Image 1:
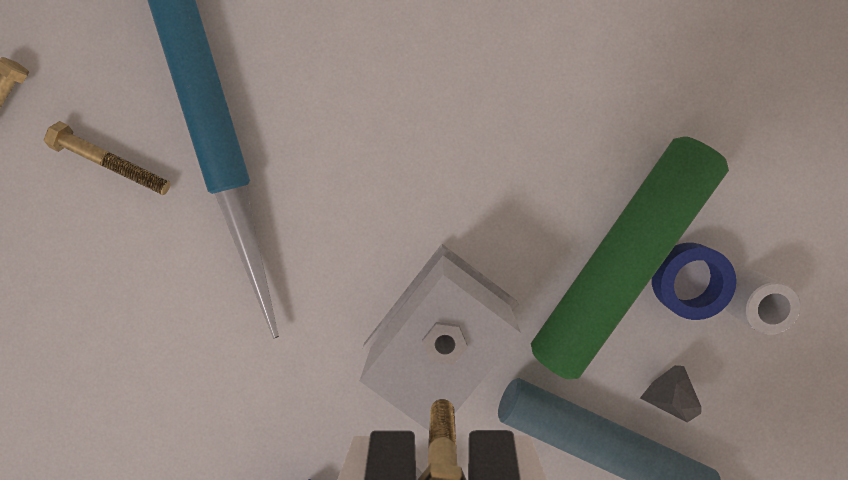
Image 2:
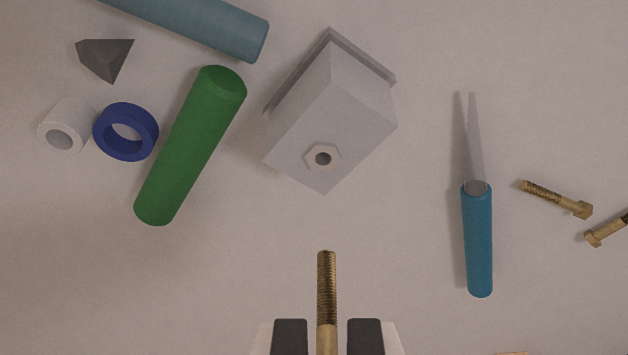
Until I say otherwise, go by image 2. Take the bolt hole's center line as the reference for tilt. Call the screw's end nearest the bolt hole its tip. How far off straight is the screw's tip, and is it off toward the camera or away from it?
6°, toward the camera

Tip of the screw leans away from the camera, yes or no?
No

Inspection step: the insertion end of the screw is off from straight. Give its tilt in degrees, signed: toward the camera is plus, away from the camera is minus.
6°

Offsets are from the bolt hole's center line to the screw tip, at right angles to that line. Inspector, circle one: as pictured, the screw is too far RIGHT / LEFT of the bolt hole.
Right
